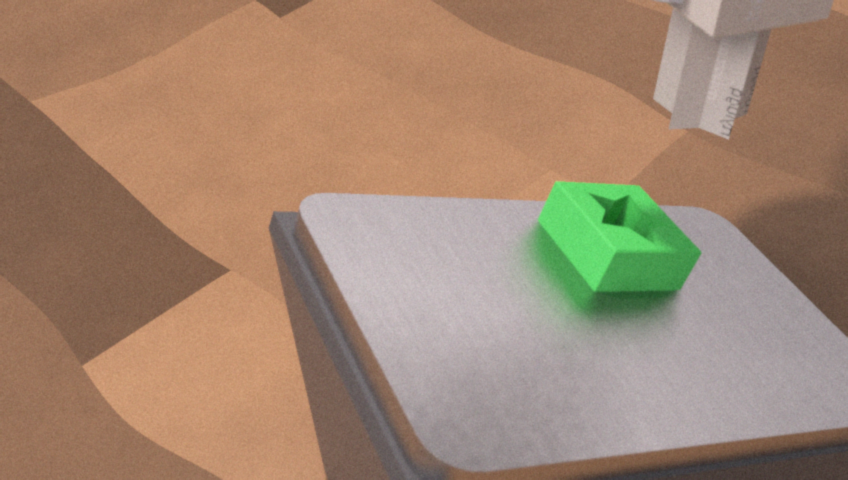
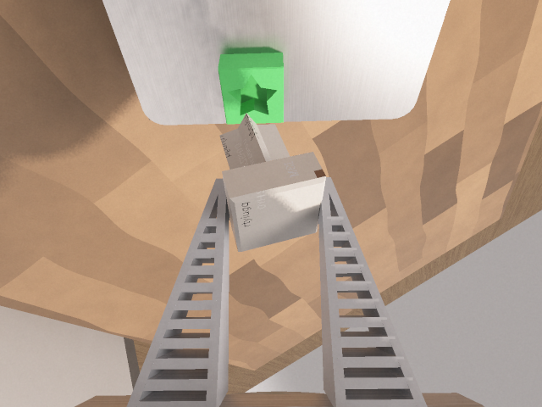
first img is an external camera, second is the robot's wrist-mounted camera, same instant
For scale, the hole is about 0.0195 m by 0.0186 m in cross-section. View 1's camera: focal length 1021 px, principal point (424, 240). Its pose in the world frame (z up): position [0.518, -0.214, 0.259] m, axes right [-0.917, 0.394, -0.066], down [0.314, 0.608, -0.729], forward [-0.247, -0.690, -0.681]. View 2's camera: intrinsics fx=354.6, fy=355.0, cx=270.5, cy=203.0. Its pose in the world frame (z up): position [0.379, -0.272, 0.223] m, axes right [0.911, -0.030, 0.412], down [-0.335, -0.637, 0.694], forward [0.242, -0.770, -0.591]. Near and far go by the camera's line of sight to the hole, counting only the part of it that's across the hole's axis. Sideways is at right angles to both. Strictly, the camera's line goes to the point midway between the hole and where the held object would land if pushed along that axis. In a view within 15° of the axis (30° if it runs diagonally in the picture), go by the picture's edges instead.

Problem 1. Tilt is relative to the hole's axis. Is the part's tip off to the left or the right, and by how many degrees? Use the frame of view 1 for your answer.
The right, 12°
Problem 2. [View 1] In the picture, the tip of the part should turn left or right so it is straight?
left
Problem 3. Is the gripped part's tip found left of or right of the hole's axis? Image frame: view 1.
right
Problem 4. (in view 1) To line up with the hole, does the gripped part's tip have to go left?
yes
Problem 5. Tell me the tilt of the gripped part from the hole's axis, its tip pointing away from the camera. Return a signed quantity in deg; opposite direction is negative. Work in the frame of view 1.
11
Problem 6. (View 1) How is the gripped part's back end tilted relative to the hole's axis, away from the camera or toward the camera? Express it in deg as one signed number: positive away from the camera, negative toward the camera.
-11
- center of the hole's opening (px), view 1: (628, 215)
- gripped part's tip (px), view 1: (699, 113)
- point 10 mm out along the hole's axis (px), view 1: (648, 177)
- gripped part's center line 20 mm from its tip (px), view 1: (722, 23)
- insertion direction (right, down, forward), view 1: [-0.31, 0.79, 0.52]
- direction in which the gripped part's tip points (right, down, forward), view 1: [-0.05, 0.78, 0.62]
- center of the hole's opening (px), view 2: (253, 98)
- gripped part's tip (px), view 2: (248, 136)
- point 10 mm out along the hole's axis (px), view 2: (252, 113)
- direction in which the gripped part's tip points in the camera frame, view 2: [-0.28, -0.75, 0.60]
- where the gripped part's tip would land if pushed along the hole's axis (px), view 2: (250, 89)
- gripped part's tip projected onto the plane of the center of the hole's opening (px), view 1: (640, 226)
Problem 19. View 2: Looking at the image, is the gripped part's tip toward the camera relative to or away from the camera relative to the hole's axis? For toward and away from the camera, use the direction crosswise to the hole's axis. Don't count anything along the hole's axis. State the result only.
toward
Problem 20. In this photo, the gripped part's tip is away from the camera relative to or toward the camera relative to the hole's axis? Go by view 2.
toward
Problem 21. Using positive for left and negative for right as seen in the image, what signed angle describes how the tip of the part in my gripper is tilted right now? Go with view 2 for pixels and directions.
16°
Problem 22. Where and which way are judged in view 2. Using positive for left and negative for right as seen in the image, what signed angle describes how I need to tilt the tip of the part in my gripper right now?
-16°
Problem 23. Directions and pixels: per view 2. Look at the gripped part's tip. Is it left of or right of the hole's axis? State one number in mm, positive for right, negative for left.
-1
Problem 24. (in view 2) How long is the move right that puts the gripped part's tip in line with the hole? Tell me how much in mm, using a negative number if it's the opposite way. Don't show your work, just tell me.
1
